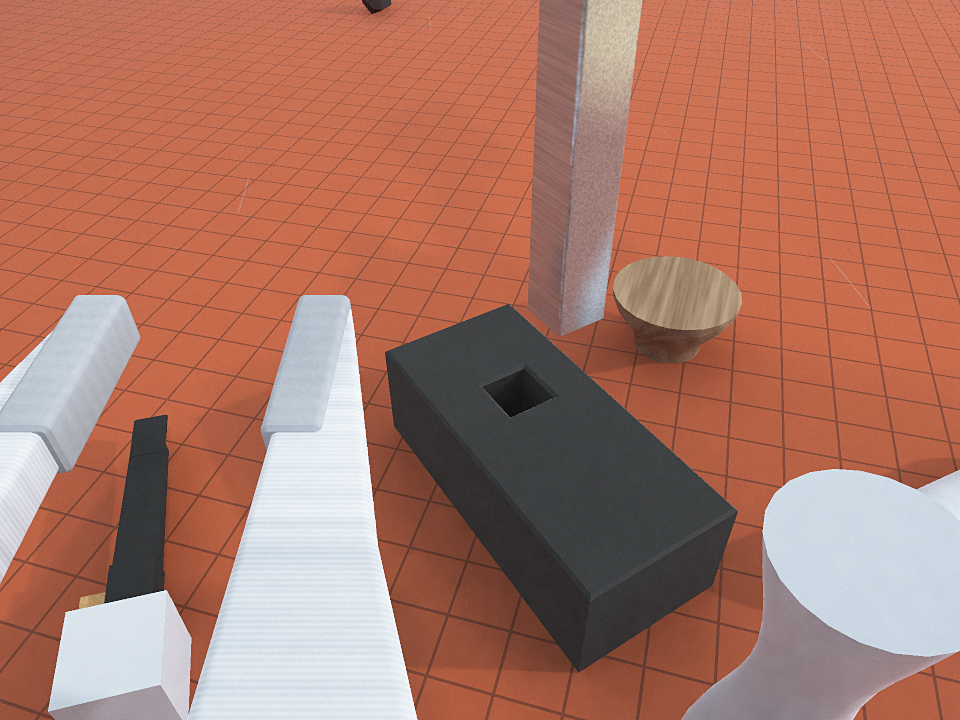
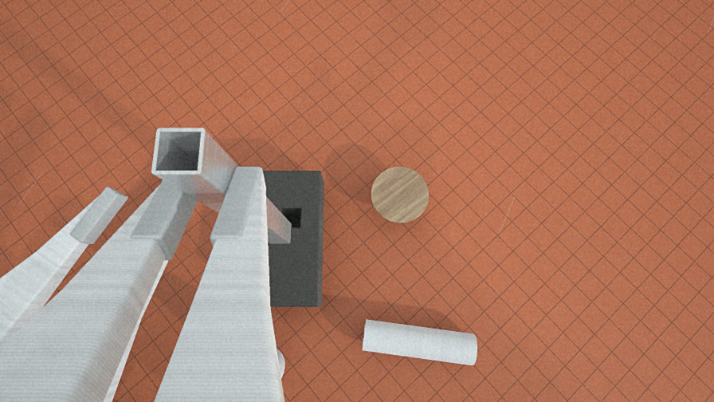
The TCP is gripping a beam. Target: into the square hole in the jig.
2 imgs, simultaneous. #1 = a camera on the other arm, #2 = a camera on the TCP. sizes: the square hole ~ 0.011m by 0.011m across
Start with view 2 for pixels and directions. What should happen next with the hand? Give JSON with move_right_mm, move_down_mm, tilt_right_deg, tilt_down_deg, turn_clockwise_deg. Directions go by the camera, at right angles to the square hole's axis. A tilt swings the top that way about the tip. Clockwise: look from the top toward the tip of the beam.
{"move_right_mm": -0.4, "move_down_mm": -13.1, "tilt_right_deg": 0, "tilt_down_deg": 0, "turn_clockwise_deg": 0}
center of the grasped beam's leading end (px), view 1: (565, 312)
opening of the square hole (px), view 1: (517, 389)
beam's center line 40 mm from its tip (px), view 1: (583, 87)
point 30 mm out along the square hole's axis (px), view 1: (521, 272)
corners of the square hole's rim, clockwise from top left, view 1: (482, 384), (524, 366), (553, 395), (510, 415)
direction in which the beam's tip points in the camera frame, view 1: [0.01, 0.76, 0.65]
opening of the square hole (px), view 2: (290, 217)
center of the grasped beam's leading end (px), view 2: (280, 233)
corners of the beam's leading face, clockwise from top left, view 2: (270, 222), (291, 222), (290, 243), (269, 243)
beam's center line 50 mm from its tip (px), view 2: (253, 211)
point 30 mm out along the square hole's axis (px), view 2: (280, 205)
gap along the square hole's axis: 29 mm
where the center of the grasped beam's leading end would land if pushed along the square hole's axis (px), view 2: (290, 241)
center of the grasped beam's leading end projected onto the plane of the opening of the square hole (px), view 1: (555, 426)
